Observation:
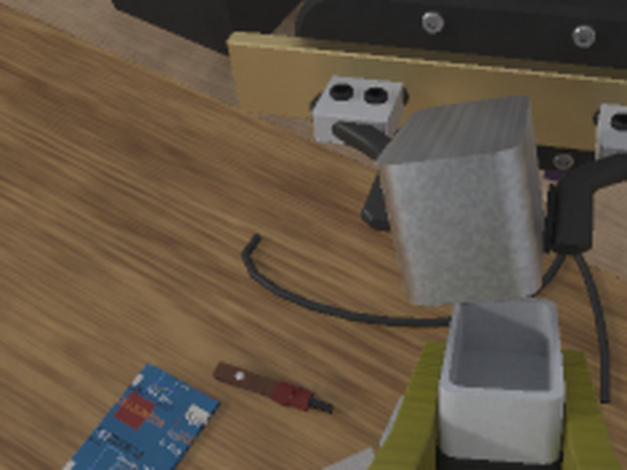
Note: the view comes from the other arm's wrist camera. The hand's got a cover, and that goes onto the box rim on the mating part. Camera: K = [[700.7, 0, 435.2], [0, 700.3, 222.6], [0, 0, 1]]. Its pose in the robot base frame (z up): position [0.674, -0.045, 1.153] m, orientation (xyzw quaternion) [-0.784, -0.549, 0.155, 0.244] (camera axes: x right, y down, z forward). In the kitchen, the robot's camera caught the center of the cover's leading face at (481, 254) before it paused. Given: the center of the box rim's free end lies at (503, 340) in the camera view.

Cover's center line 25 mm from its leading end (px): (460, 128)
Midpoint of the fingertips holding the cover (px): (472, 237)
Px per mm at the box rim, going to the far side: 2.9
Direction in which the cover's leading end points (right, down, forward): [0.17, 0.92, 0.36]
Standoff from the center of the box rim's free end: 12.7 mm
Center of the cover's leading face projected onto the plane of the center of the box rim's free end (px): (479, 313)
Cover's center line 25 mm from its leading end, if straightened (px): (484, 126)
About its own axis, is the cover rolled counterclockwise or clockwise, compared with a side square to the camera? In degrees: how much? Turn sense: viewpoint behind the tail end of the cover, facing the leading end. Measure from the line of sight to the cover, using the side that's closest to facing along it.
Clockwise, 10 degrees
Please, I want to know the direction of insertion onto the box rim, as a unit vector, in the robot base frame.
[0.54, -0.18, -0.82]
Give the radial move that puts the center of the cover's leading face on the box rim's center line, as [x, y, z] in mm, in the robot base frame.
[9.2, 0.5, 5.9]
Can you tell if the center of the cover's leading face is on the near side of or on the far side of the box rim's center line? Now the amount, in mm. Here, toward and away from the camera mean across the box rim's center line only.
Far side, 9.8 mm
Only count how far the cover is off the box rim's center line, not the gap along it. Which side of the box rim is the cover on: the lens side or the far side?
the far side
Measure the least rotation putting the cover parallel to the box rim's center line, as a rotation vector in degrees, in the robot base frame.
[-8, 3, -6]
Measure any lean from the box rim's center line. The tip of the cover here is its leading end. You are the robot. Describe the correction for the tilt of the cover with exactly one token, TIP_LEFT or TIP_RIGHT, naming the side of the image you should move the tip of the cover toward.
TIP_LEFT
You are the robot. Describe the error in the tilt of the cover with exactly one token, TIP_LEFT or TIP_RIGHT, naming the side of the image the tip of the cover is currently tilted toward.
TIP_RIGHT
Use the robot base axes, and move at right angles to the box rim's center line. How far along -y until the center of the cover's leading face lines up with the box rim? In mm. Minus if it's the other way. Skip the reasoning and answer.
-0.5
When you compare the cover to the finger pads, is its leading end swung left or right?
Right
